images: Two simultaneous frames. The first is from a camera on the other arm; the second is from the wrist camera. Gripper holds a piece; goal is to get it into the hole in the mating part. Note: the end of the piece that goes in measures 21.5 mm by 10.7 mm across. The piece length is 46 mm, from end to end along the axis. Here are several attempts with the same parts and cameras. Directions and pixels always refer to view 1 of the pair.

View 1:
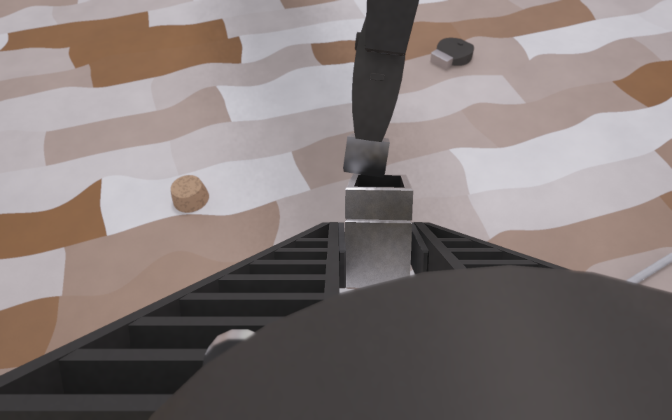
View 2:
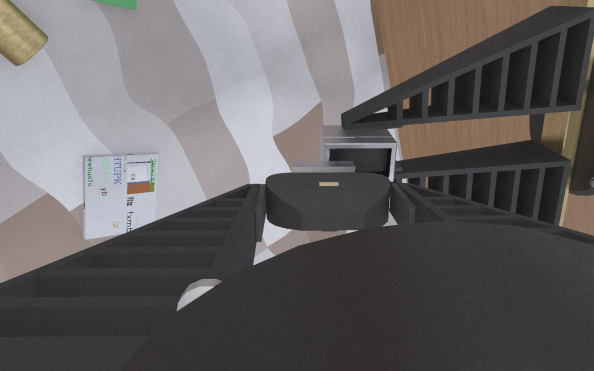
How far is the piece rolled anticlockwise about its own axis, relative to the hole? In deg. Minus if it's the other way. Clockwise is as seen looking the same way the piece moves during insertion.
0
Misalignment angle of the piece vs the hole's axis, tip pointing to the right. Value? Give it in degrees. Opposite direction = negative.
-7

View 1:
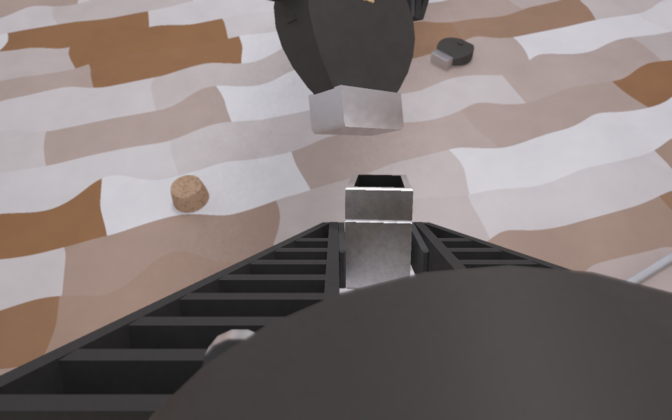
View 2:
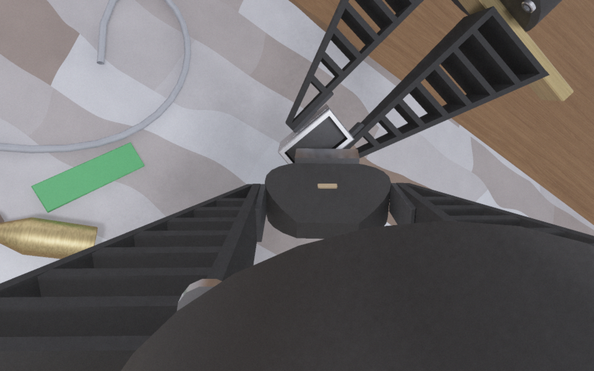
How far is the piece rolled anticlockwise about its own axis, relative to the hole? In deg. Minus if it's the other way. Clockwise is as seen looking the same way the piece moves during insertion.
-40
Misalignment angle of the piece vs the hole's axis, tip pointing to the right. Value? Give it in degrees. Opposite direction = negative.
6

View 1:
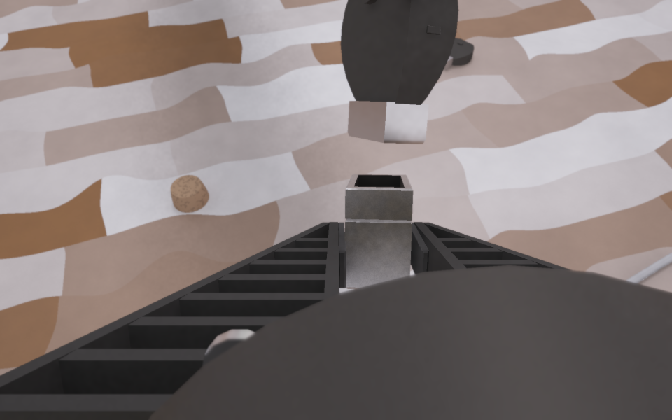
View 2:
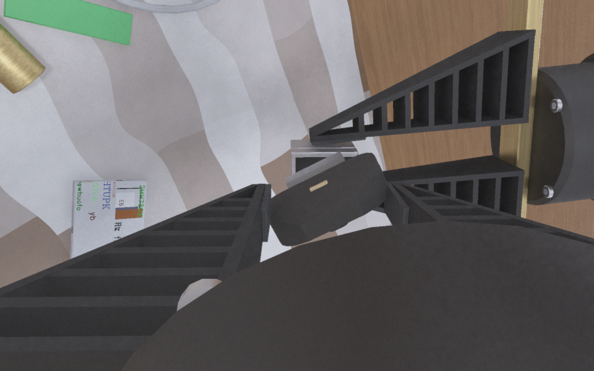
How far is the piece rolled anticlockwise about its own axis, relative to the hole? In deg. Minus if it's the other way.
26
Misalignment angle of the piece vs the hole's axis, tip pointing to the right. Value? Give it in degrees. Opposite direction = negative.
-3

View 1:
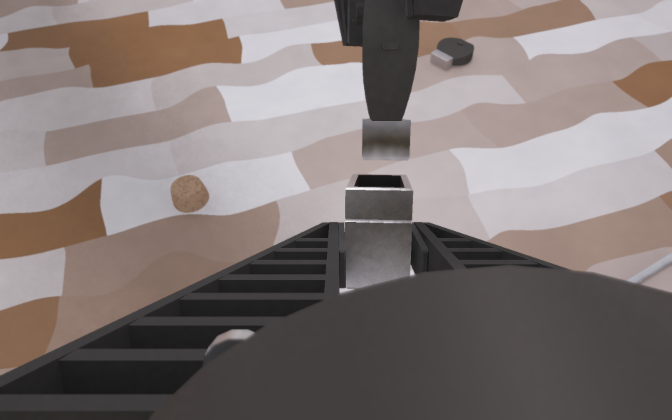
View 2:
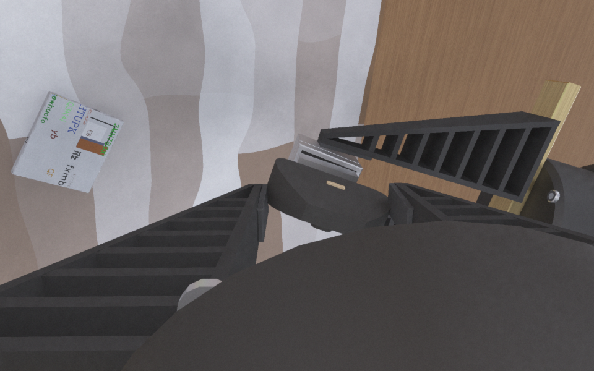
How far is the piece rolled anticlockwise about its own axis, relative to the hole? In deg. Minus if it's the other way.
2
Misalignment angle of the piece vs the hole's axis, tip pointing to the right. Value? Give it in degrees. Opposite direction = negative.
0

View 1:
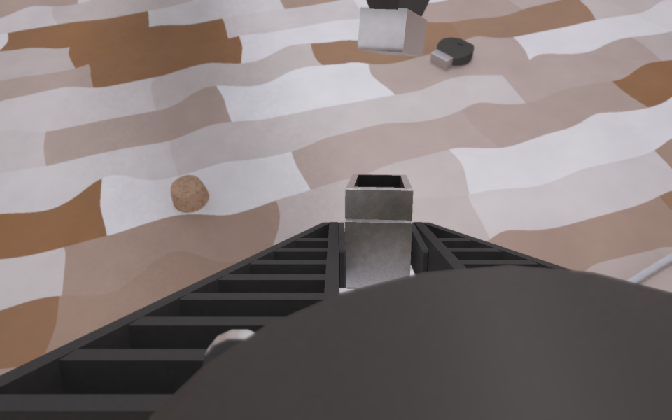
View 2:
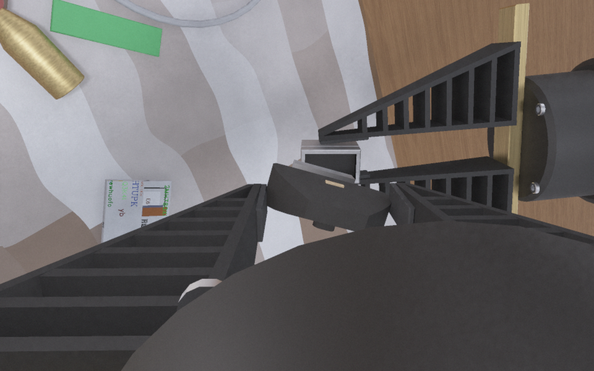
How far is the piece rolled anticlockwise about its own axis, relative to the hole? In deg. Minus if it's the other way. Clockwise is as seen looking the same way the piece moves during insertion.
-16
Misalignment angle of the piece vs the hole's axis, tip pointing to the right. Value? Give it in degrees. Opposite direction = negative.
-4

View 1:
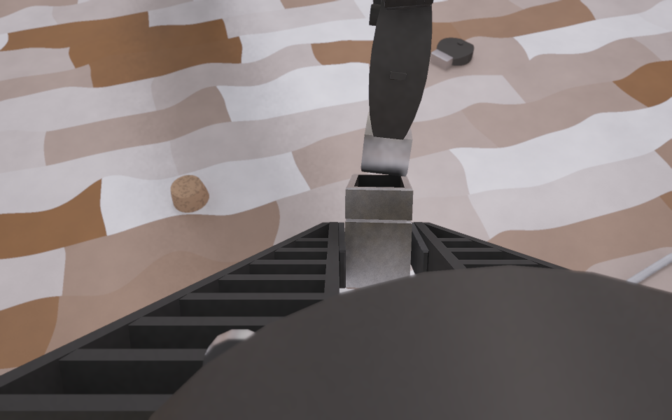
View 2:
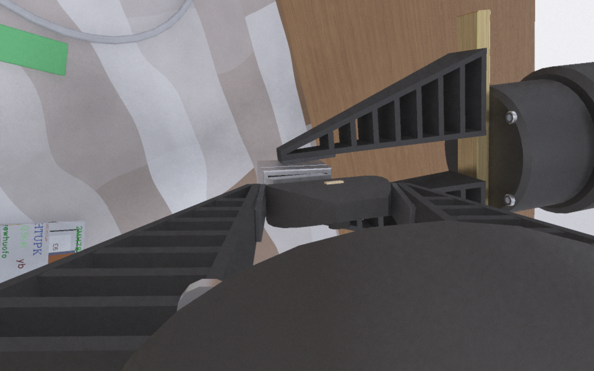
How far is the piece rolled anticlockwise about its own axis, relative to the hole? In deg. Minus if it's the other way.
0
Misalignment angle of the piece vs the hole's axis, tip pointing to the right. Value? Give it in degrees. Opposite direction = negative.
-6
